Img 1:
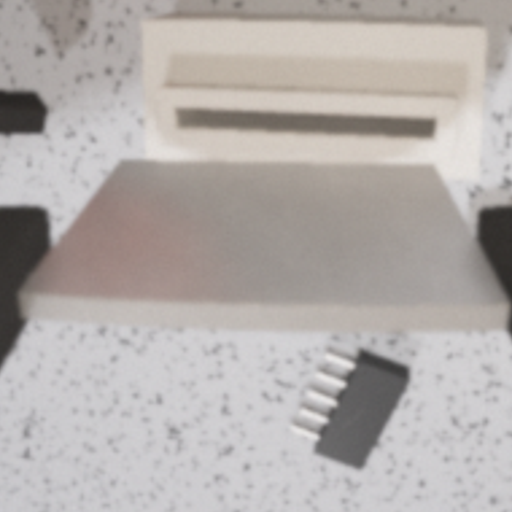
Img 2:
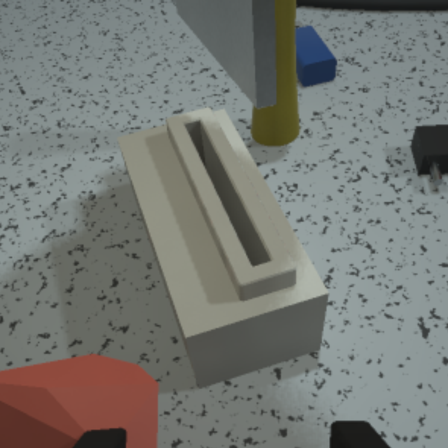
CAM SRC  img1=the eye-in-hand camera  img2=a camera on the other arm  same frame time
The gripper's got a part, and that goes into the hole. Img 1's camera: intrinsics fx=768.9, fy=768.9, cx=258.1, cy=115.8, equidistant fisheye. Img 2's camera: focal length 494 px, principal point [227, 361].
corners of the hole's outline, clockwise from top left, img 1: [174, 107], [436, 118], [435, 139], [175, 127]
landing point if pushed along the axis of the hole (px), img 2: [229, 181]
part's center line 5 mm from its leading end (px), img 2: [215, 26]
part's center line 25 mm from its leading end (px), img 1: [272, 213]
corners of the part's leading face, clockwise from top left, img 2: [177, 14], [191, 11], [276, 104], [256, 109]

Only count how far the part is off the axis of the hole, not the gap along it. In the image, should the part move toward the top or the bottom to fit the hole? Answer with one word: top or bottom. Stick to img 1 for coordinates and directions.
top

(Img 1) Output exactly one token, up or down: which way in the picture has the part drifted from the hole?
down
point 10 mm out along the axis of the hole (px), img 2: [219, 153]
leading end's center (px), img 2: [218, 51]

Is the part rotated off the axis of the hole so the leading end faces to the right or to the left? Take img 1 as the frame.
left

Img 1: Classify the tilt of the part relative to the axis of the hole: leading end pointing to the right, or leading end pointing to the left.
left
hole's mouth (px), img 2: [222, 183]
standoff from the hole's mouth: 36.8 mm
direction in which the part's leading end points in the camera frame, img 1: [0.06, -0.24, 0.97]
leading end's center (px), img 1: [276, 170]

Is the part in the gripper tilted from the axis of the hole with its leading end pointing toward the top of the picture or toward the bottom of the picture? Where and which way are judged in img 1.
up
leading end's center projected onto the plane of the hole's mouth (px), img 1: [302, 131]
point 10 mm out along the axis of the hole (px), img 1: [296, 131]
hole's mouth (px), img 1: [302, 123]
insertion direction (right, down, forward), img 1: [0.20, -0.20, 0.96]
